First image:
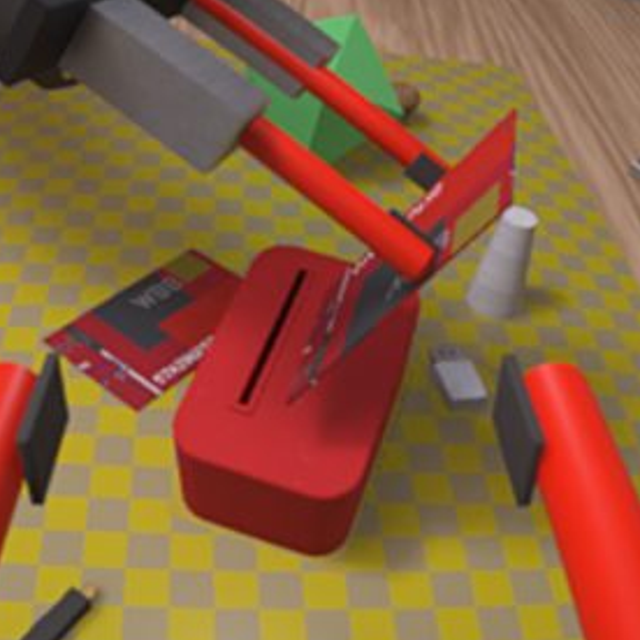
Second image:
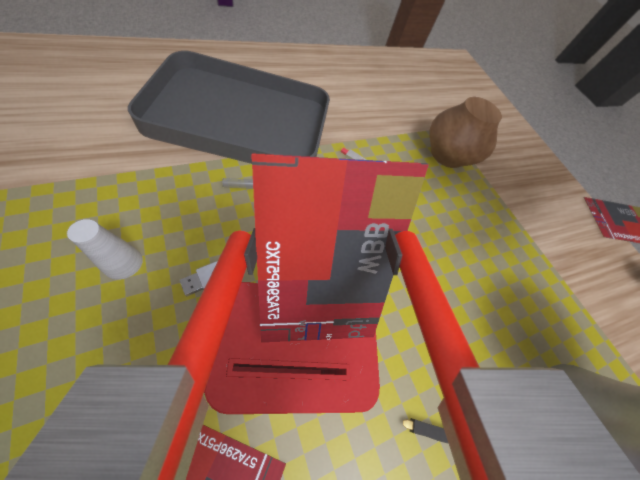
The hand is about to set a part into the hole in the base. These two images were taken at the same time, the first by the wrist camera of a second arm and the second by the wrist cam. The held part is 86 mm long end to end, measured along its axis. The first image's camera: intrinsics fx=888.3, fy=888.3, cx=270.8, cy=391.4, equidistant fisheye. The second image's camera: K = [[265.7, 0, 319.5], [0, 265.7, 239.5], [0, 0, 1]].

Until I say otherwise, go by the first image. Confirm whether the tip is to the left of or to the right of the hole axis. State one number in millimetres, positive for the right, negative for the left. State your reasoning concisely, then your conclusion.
Tip at x=308, y=344, hole at x=274, y=332
Gap along the axis ≈ 10.7 mm
Pushed straight in, it lands at x=306, y=365
Its miss has a component of 33.2 px to the right
Scale that way ≈ 3.27 px/mm
Offset = 33.2 / 3.27 = 10.2 mm
Final answer: 10.2
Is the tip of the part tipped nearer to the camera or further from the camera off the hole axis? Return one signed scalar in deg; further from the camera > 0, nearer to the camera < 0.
-7
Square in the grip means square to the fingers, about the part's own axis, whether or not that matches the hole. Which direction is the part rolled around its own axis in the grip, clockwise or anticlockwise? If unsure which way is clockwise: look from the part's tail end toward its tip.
anticlockwise
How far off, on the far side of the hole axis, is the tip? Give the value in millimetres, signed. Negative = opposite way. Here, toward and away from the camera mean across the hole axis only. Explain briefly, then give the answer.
The first image: tip at x=308, y=344, hole at x=274, y=332
The second image: tip at x=319, y=339, hole at x=293, y=369
Let g be the gap along the axis, d the offset away from the first image's camera, and s the offset to the right in the first image
s ≈ 10.1 mm
In the first image it looks -3.2 mm out along the axis: 0.6 g + 0.8 d - 0.02 s = -3.2
In the second image it looks 12.4 mm out along the axis: 0.29 g - 0.94 d - 0.17 s = 12.4
Solving: g = 10.6 mm, d = -11.7 mm
Final answer: -11.7
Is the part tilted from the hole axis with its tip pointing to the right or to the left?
left
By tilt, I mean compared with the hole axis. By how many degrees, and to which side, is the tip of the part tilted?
32° to the left
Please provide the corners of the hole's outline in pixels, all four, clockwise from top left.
x=300, y=267, x=308, y=270, x=246, y=405, x=237, y=402
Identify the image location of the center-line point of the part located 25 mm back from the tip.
x=360, y=295
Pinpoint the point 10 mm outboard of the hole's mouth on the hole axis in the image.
x=275, y=312
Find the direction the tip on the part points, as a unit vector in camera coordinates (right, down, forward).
[-0.55, 0.51, 0.65]
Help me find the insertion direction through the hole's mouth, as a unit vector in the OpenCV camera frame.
[-0.02, 0.55, 0.84]
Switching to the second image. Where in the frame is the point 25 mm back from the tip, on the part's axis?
x=324, y=302
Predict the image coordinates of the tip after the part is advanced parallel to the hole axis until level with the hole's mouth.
x=311, y=341
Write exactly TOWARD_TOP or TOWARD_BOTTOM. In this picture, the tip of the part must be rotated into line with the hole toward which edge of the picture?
TOWARD_TOP
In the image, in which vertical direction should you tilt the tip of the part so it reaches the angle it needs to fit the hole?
Up
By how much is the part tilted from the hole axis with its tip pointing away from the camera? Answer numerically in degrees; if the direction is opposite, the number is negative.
9
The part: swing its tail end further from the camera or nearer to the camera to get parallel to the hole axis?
further
